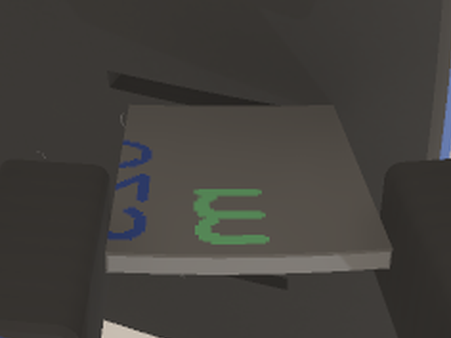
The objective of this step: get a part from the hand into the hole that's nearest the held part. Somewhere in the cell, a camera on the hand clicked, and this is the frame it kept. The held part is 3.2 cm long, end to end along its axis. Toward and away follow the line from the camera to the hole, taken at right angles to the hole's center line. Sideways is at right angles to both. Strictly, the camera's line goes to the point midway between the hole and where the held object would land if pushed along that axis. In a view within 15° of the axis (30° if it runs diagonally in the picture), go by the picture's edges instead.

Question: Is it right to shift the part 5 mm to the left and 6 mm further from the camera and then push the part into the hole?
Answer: No. Swing the part's back end 14.0° to the left and 24.6° further from the camera, pivoting on its leading end. Then make that move, and guide it straight in.
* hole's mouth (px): (194, 97)
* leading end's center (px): (231, 113)
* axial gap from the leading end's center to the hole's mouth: 5 mm
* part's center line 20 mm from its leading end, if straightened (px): (160, 228)
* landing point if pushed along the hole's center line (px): (246, 89)
